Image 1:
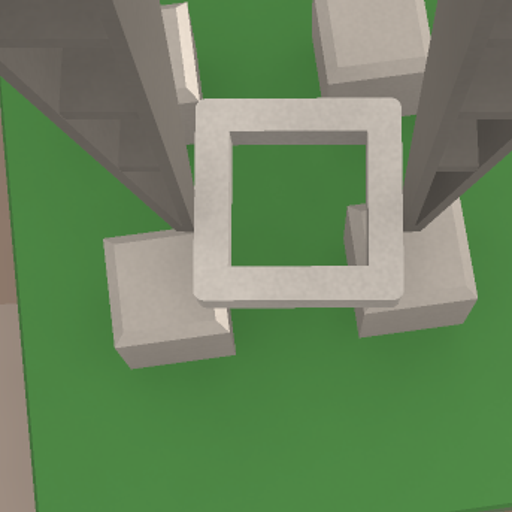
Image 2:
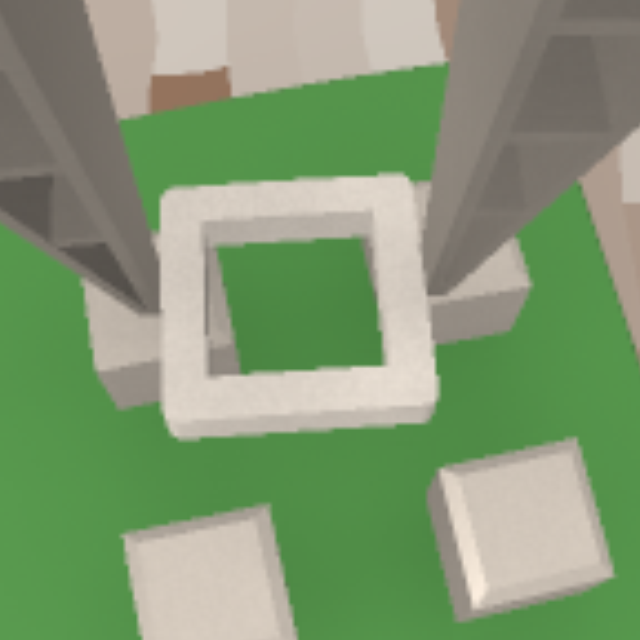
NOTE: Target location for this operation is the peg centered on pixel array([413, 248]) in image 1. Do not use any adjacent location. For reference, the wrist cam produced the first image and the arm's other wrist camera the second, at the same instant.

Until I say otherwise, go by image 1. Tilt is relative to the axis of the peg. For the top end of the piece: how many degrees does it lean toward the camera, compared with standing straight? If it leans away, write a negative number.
+4°
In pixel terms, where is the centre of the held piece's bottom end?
(298, 209)
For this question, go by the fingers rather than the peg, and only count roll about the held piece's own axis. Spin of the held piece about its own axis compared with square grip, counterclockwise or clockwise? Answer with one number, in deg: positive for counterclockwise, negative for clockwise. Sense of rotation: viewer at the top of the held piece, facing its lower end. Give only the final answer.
0
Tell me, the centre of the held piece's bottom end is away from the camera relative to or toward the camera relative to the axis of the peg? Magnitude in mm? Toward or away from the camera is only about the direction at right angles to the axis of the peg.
away, 2.9 mm
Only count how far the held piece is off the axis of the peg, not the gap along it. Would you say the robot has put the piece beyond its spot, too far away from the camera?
Yes
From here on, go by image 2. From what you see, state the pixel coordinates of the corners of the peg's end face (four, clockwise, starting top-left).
(90, 251), (197, 228), (216, 327), (104, 351)
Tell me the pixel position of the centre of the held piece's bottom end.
(294, 313)
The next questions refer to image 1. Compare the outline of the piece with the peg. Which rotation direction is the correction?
Counterclockwise
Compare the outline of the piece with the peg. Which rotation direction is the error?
Clockwise
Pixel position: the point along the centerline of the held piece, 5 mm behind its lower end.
(298, 200)
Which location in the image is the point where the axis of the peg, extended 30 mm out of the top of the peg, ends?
(437, 173)
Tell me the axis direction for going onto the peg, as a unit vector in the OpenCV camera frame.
[0.00, 0.21, 0.98]
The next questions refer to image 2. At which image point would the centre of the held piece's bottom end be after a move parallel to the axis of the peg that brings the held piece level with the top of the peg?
(294, 319)
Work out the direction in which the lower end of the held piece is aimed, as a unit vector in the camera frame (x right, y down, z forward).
[-0.03, 0.35, 0.94]
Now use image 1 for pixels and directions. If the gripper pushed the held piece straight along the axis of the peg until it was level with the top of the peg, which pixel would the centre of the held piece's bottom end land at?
(298, 213)
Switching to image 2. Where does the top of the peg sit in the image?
(151, 288)
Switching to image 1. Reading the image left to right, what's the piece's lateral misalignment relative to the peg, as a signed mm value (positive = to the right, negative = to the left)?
-18.0 mm
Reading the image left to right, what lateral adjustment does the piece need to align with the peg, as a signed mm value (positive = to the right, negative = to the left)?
+18.0 mm
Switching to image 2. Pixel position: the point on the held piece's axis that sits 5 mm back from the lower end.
(293, 294)
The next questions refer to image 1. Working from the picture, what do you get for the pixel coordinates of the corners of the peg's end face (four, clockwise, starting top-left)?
(360, 211), (450, 199), (466, 285), (374, 298)
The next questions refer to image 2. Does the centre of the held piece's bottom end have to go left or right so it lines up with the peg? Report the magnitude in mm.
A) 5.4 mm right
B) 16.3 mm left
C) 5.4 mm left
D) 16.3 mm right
B
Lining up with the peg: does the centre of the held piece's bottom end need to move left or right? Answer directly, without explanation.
left
